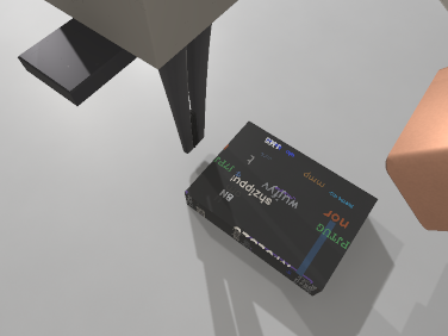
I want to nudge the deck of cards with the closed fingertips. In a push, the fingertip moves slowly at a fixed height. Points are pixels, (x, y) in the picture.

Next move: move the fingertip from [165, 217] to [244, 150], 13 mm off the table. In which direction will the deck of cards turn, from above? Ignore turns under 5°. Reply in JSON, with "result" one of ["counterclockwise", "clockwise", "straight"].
{"result": "clockwise"}
